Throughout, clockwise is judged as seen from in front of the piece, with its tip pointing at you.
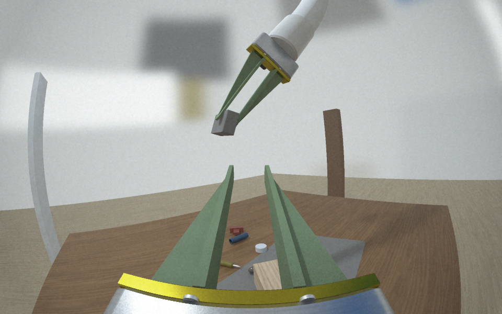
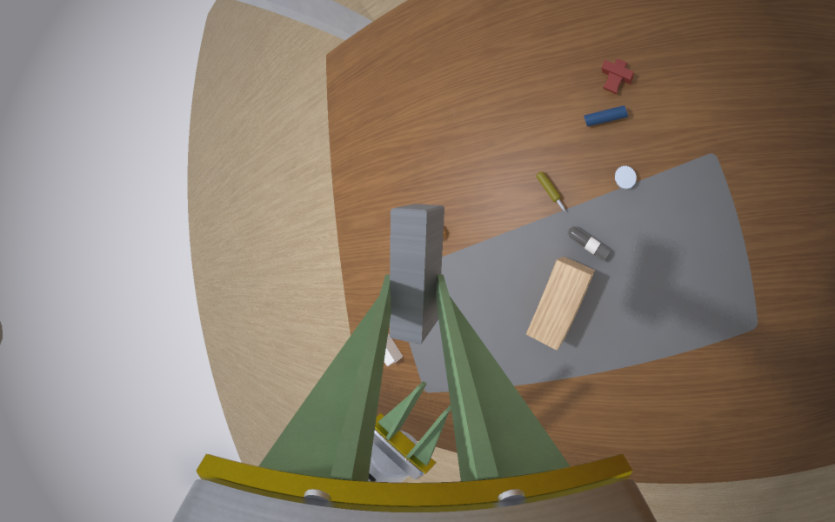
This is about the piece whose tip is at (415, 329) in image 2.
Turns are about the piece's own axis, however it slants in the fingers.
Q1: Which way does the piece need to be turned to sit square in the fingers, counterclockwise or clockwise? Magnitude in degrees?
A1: clockwise, 20°
